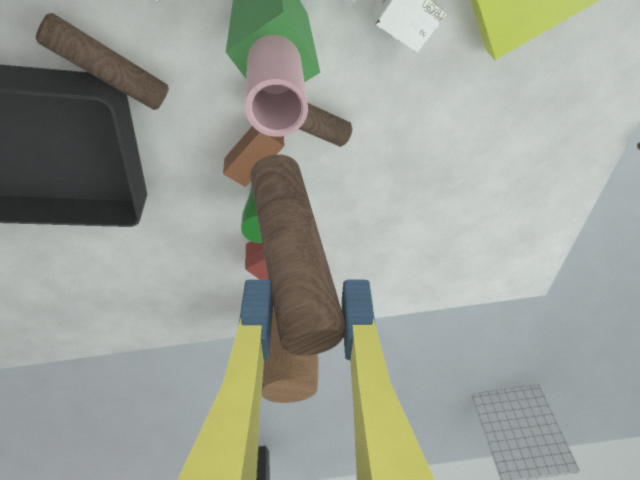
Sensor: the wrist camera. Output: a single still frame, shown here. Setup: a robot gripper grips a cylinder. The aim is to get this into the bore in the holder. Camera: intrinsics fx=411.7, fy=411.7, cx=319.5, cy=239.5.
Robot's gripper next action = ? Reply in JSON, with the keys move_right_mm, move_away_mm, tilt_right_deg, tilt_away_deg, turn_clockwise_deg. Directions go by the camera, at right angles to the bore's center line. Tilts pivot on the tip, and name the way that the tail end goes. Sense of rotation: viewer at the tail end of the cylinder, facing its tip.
{"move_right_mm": 2.1, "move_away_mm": -15.4, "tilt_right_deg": -8, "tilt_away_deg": -4, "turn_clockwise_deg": 0}
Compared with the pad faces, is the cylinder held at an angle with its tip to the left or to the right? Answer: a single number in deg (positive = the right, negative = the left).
-12
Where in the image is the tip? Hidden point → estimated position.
[274, 171]
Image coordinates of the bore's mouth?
[276, 109]
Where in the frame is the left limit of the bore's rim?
[252, 109]
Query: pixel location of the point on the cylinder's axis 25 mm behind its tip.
[284, 213]
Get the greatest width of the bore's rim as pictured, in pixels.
49
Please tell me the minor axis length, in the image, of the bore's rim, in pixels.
45
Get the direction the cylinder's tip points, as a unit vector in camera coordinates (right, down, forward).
[-0.22, -0.77, 0.60]
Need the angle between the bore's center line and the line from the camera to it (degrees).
29
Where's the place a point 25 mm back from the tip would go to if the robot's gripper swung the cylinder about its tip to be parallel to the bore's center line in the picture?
[276, 210]
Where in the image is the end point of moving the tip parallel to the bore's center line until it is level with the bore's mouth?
[273, 139]
